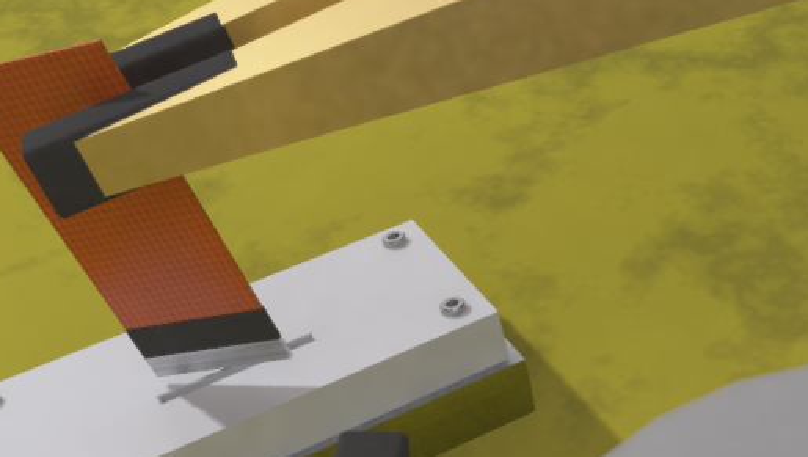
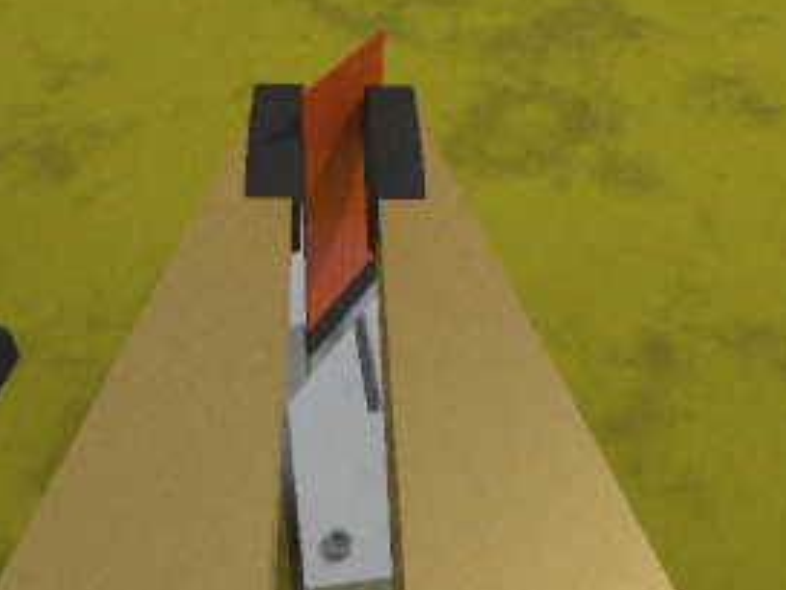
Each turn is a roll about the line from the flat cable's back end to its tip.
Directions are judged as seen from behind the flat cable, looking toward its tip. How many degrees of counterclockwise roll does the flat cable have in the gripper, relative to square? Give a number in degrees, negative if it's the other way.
-32
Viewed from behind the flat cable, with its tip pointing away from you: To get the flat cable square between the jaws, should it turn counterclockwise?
yes
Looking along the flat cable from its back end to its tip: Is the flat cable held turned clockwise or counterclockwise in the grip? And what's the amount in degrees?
clockwise, 32 degrees
